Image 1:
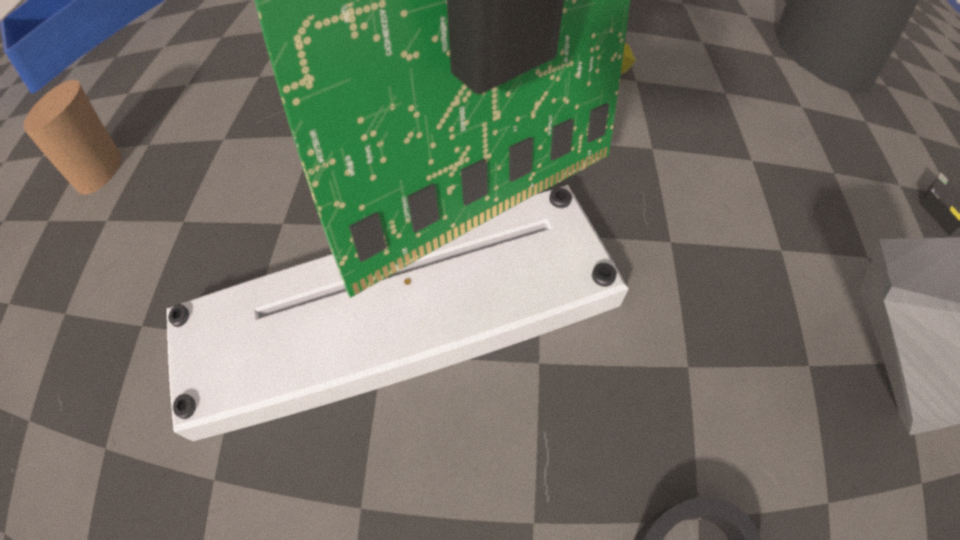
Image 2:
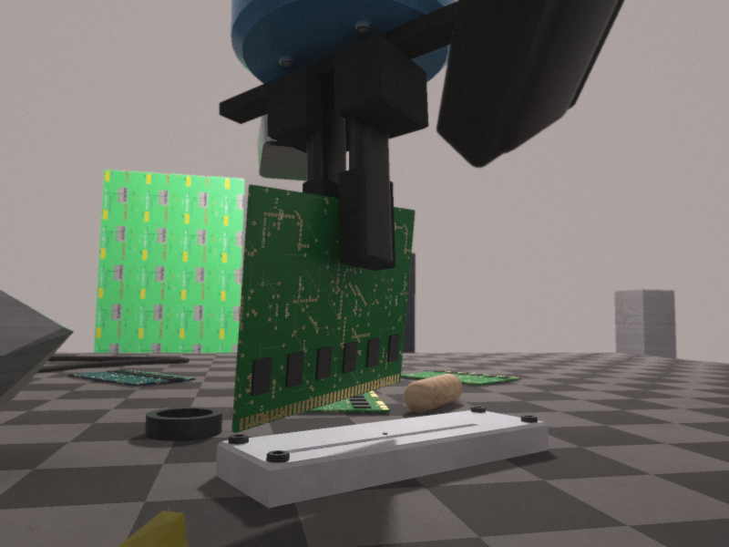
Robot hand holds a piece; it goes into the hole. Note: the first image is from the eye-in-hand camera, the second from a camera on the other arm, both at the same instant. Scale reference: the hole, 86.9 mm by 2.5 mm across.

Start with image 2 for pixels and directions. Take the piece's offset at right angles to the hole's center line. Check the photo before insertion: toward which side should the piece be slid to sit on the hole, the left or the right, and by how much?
The right, 22.2 mm

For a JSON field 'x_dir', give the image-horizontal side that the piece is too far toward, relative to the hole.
left

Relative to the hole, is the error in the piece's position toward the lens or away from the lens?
Toward the lens

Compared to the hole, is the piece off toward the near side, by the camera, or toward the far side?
Toward the near side, 14.4 mm.

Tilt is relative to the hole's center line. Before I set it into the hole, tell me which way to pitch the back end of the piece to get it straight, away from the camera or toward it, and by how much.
Away from the camera by 8°

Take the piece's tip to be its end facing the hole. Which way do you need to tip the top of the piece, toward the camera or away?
away

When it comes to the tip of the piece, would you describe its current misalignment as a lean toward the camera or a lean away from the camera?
Away

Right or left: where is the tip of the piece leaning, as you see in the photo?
left
